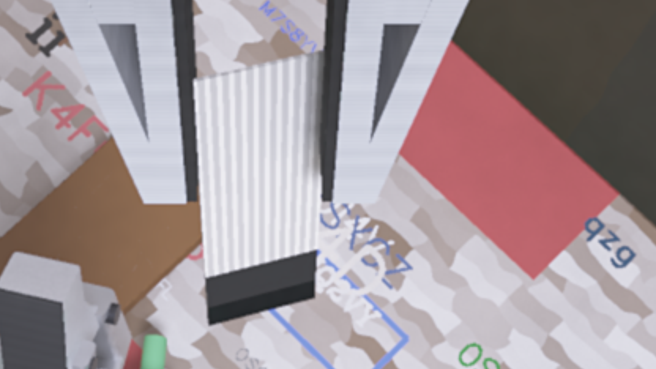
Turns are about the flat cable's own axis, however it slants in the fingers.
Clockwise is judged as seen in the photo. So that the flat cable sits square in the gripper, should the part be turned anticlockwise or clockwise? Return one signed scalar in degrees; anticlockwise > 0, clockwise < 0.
-18

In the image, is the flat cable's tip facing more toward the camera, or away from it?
away
